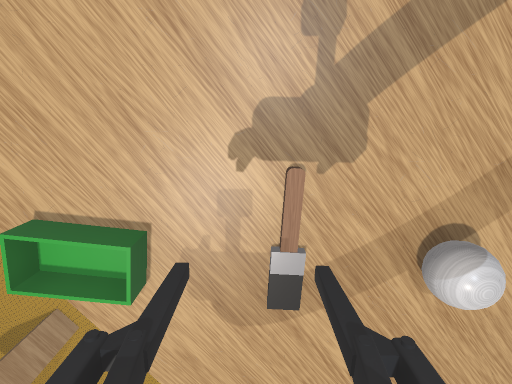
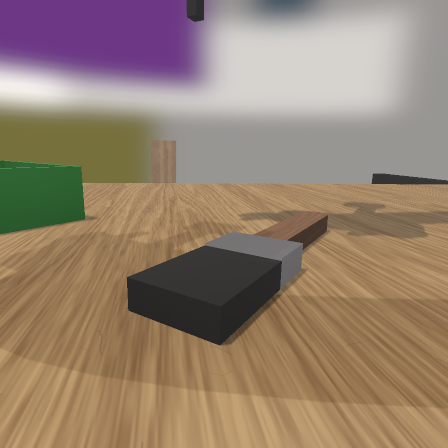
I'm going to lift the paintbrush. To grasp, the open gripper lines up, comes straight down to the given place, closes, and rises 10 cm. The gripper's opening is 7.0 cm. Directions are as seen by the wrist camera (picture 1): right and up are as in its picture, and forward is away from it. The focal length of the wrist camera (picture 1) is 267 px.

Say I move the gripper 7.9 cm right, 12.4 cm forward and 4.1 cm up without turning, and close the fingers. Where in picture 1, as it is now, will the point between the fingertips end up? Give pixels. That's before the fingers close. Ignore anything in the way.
[331, 195]

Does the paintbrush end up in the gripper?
No.

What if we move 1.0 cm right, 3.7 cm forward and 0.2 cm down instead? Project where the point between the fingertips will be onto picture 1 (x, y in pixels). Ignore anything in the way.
[267, 259]

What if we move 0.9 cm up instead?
[252, 256]
